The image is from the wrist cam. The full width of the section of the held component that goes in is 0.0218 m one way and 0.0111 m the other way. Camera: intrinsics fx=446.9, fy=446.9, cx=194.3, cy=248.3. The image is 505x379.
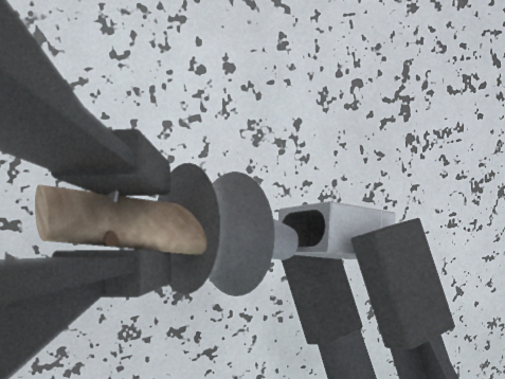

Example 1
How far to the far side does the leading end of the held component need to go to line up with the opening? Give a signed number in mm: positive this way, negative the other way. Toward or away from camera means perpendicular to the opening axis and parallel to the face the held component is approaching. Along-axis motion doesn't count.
-7

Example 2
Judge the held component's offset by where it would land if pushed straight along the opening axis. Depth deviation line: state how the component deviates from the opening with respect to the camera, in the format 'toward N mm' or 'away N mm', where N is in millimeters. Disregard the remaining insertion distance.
away 7 mm

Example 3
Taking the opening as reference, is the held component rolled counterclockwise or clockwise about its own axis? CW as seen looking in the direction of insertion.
Clockwise

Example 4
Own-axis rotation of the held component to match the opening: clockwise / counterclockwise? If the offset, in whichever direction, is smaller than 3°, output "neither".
Counterclockwise

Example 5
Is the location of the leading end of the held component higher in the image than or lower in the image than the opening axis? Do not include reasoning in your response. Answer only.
Lower

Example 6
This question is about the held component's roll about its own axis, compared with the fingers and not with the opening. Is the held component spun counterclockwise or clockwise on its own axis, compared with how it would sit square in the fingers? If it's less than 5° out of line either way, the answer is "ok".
Clockwise

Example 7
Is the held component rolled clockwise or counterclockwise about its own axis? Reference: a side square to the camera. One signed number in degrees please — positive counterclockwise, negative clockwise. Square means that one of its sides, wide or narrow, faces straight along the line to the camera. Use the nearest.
-15

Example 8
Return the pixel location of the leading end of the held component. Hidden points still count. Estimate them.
(280, 238)

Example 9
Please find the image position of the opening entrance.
(301, 228)

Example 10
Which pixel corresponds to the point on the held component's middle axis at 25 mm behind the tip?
(215, 230)

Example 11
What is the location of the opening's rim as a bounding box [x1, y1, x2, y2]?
[280, 209, 325, 247]

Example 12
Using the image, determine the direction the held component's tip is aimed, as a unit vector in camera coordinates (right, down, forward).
[0.90, 0.08, 0.43]

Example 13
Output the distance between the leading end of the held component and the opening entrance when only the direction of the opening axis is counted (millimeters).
2

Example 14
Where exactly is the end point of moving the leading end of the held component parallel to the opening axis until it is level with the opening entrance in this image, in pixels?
(285, 238)

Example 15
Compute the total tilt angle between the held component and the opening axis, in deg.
0
